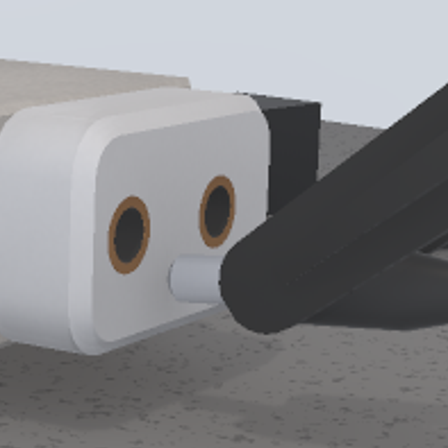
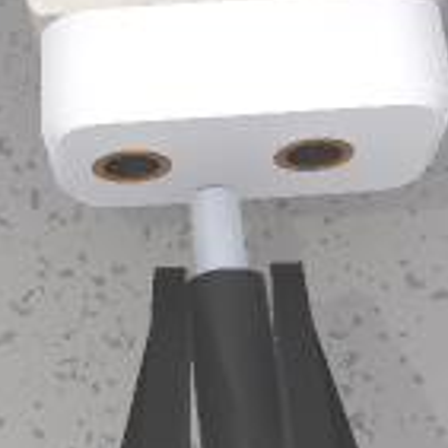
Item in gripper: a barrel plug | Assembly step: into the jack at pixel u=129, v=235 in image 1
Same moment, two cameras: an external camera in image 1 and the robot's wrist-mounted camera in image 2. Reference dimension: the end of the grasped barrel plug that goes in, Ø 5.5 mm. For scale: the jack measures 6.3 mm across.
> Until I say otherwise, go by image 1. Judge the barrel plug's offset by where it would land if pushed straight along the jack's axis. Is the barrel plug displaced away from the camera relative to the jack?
Yes

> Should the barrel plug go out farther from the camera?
No

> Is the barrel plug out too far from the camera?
Yes

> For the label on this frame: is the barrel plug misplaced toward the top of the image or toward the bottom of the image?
Bottom

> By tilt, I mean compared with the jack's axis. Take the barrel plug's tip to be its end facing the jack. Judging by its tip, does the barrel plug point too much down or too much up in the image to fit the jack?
down

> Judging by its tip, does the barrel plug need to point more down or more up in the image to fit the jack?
up

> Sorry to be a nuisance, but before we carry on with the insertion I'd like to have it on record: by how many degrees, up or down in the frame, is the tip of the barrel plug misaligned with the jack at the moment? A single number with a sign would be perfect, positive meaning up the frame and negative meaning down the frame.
-5°
